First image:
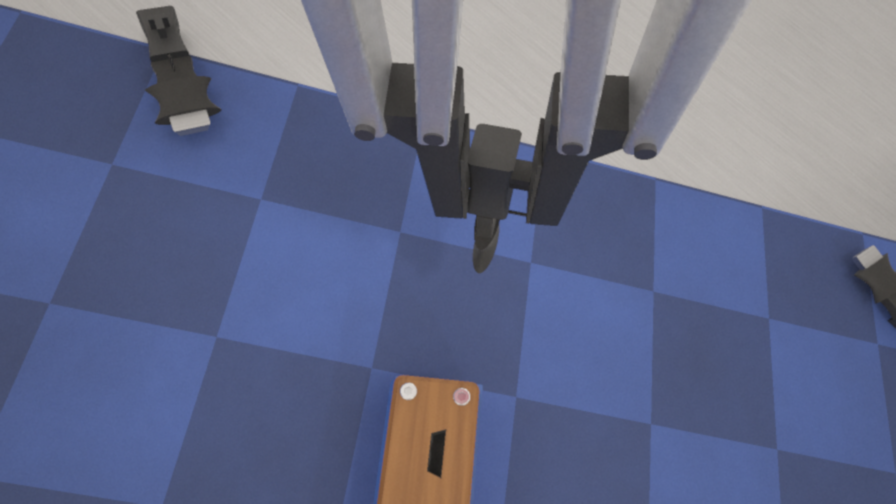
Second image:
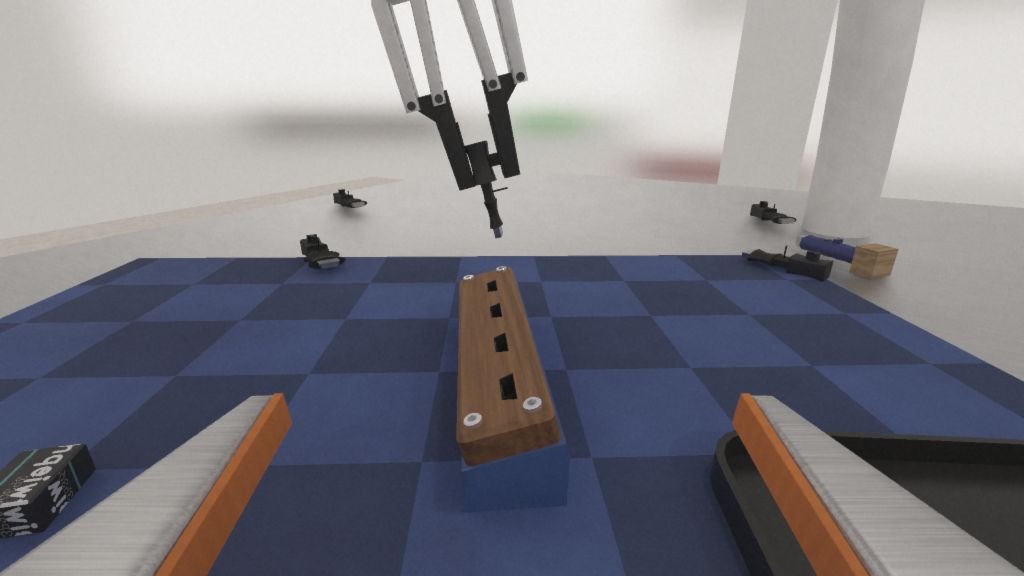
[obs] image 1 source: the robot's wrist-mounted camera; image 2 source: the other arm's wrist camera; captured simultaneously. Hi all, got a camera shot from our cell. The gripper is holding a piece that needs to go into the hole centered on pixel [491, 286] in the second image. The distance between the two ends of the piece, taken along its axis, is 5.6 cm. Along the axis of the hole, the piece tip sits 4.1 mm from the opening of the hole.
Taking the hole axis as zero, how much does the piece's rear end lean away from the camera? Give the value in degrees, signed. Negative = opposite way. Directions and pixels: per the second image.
7
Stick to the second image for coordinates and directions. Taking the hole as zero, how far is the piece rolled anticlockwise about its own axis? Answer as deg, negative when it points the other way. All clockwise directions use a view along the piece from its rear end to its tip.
-7
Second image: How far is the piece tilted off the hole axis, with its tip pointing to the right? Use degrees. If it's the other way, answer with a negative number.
-1
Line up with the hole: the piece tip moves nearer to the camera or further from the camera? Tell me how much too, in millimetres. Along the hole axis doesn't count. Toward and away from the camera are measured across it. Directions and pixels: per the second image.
Nearer, 67.9 mm
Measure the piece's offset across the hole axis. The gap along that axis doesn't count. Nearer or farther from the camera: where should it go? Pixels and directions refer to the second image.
nearer
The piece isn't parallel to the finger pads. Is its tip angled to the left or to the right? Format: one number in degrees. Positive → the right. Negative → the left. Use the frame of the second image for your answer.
-1
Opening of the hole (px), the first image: (436, 452)
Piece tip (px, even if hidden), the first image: (485, 251)
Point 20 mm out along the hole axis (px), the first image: (432, 447)
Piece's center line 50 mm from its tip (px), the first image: (493, 160)
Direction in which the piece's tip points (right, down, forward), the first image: [0.01, 0.50, 0.87]
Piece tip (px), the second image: (499, 236)
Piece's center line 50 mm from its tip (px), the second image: (478, 153)
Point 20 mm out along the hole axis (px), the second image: (480, 247)
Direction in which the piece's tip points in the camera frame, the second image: [0.24, 0.94, 0.25]
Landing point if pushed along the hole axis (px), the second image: (501, 242)
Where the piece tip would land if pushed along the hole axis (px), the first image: (485, 255)
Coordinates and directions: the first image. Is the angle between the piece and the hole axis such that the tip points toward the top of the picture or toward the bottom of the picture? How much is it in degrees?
Down, 7°
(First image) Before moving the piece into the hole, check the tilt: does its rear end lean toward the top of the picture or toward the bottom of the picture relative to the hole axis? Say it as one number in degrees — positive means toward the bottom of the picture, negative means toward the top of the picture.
-7
